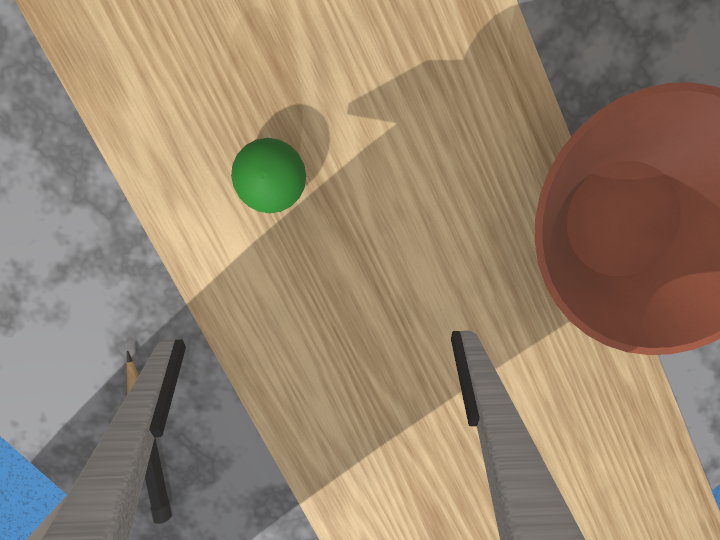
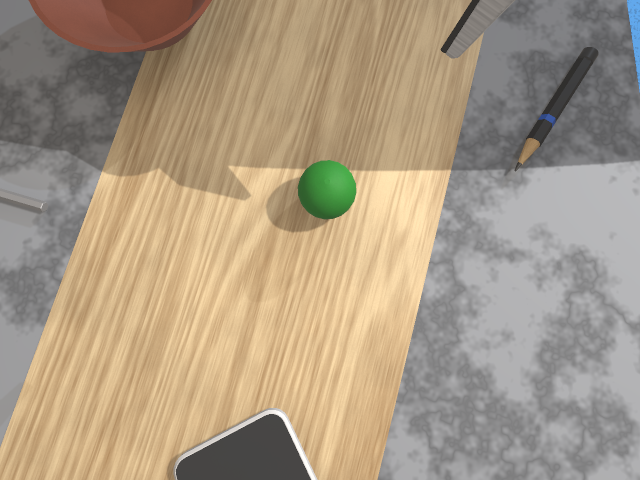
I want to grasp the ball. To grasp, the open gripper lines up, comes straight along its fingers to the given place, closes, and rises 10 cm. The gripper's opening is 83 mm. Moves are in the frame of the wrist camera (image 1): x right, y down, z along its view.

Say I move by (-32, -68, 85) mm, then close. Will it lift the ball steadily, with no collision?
Yes.
